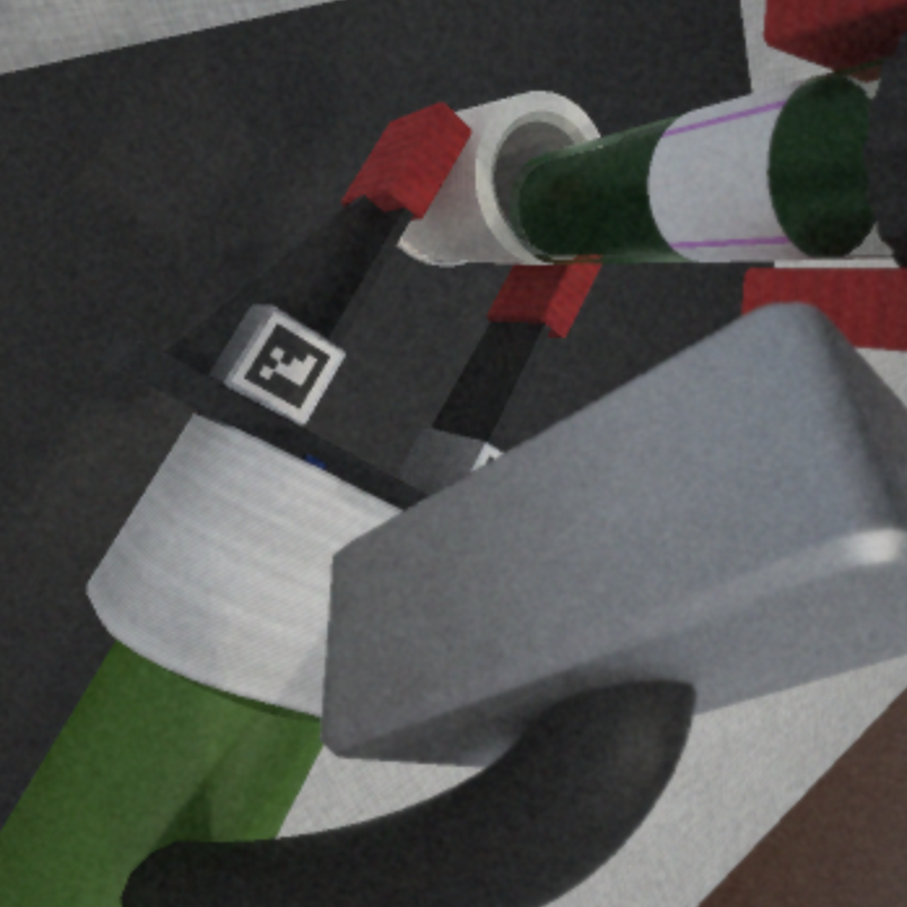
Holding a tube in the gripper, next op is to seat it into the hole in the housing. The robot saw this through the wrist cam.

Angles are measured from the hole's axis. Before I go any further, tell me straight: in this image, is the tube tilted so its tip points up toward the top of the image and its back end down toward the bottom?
No
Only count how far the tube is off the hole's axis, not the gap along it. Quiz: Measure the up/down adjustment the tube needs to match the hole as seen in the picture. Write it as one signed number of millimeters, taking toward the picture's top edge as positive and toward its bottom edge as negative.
+6.5 mm
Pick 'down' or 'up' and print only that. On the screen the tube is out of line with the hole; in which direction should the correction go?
up
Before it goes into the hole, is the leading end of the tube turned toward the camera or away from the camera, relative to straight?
away
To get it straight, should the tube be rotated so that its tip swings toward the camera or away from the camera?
Toward the camera
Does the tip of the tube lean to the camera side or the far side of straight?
It leans to the far side, by 6°.
